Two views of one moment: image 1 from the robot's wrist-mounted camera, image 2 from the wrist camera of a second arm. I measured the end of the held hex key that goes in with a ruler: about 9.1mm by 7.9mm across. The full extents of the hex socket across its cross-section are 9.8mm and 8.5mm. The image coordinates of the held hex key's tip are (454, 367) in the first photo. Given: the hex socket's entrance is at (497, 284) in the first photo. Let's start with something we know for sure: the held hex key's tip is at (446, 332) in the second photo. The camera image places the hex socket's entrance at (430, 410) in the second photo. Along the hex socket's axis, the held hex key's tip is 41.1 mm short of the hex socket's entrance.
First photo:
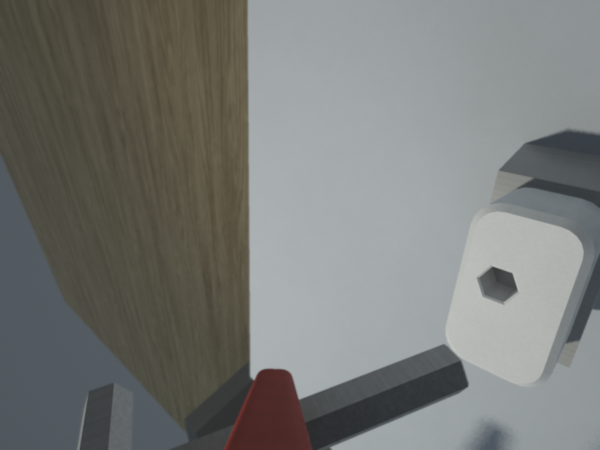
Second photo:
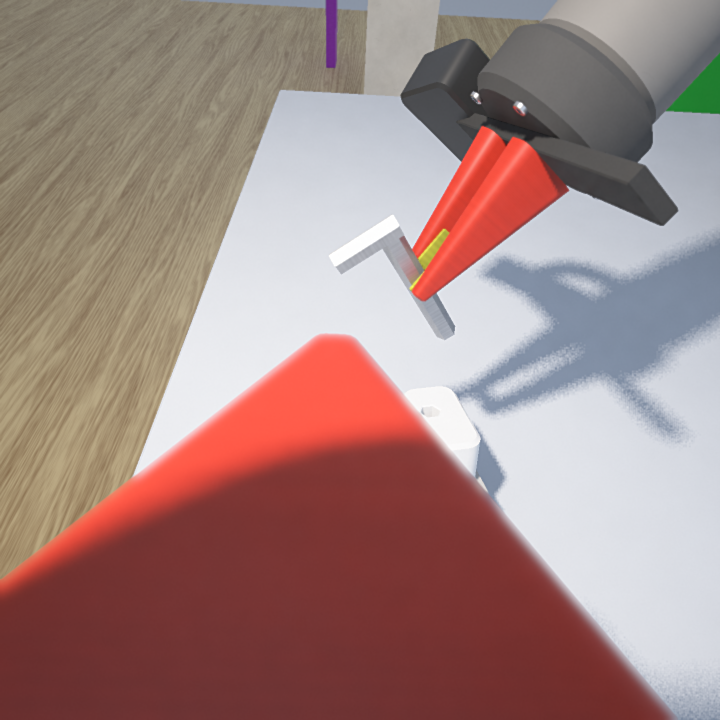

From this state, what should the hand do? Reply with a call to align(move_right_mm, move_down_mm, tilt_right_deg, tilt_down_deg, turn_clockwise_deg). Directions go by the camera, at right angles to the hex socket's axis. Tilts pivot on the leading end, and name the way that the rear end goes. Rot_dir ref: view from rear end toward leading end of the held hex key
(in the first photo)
align(-4.6, -0.3, 32, -11, 3)

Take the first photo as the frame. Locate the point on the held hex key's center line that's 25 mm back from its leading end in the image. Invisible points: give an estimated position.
(326, 418)

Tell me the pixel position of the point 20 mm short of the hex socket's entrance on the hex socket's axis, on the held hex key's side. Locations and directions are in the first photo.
(470, 313)

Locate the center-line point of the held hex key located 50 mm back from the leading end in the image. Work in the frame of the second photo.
(400, 253)

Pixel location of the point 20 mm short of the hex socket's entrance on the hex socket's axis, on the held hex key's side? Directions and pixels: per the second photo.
(433, 374)

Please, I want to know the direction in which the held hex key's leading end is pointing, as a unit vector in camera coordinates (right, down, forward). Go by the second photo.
[0.45, 0.54, 0.71]

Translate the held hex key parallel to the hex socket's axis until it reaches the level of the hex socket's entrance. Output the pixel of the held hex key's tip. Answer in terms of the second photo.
(439, 409)

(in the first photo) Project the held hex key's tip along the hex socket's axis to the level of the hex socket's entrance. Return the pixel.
(516, 290)
